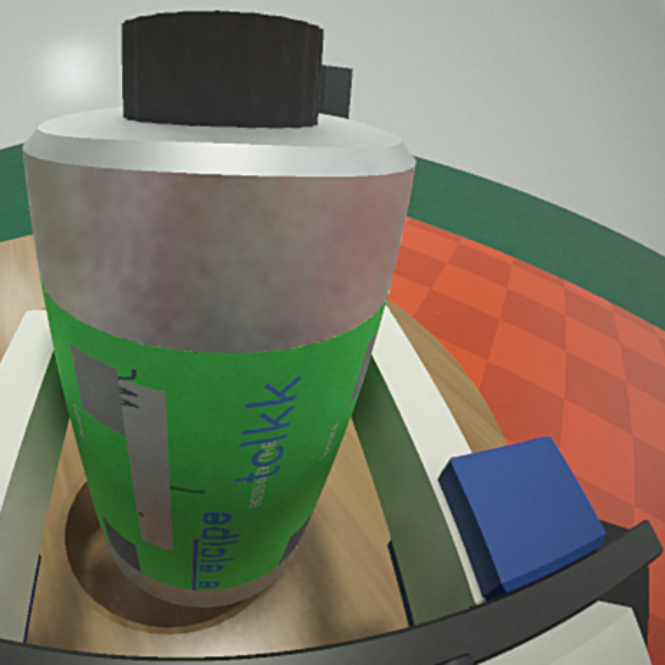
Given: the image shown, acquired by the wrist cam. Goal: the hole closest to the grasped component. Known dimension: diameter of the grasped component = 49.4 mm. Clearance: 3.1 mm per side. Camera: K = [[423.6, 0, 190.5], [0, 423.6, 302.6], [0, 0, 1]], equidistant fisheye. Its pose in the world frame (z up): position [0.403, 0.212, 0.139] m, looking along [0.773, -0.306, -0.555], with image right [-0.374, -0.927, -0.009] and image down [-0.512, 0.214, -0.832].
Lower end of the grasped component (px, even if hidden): [202, 520]
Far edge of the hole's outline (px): [167, 443]
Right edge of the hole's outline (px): [274, 518]
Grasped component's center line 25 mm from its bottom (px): [205, 463]
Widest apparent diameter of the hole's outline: 212 px
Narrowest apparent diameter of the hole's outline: 182 px
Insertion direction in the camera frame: [0.01, 0.83, 0.55]
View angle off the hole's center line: 26°
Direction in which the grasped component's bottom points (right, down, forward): [-0.01, 0.86, 0.51]
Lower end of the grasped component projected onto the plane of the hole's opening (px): [202, 524]
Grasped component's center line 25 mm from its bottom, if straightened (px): [203, 467]
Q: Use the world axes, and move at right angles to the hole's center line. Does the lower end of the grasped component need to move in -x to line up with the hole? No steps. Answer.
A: No
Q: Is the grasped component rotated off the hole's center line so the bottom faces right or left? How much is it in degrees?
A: Left, 1°
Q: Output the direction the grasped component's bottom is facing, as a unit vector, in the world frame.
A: [-0.04, 0.04, -1.00]
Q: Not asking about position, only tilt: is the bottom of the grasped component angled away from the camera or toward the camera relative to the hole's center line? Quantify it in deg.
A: Toward, 3°
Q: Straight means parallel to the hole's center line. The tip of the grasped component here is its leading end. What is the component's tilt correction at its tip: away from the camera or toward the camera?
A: The tip needs 3° away from the camera.
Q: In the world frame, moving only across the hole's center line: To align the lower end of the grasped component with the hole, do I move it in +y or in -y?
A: +y
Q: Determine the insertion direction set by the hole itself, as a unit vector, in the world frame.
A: [0.00, 0.00, -1.00]
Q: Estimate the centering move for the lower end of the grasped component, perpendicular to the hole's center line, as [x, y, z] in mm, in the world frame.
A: [3.0, 8.1, 0.0]
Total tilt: 3°
